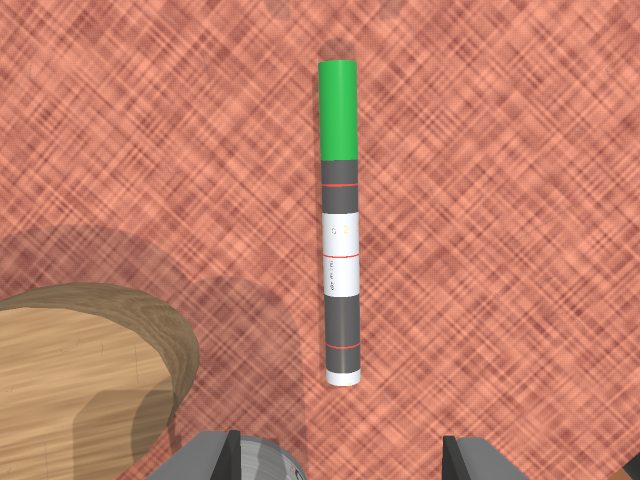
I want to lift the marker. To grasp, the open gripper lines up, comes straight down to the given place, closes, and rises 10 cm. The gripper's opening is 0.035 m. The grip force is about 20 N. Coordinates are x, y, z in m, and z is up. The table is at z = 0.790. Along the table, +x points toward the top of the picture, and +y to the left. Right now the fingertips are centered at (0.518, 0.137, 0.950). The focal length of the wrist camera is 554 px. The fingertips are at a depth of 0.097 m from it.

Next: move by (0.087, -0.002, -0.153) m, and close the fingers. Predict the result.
It's held firmly, and lifts cleanly.

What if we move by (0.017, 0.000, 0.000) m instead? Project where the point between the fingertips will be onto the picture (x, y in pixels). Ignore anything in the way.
(341, 377)

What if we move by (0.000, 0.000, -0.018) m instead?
(341, 416)

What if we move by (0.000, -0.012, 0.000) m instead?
(410, 468)

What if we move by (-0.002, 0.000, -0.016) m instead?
(341, 433)
